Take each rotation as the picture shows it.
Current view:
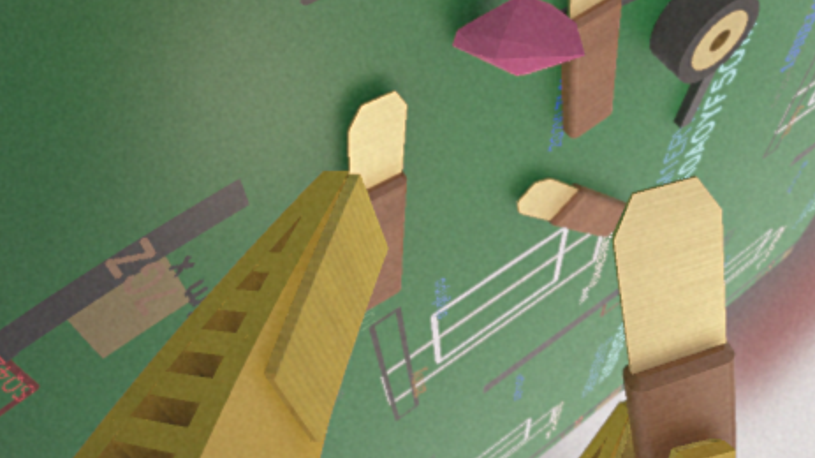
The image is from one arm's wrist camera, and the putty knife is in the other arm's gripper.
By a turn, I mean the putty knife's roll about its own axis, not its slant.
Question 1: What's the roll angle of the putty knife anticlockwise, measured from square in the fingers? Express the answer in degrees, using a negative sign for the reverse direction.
-18.0
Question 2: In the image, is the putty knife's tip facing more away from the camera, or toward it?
toward
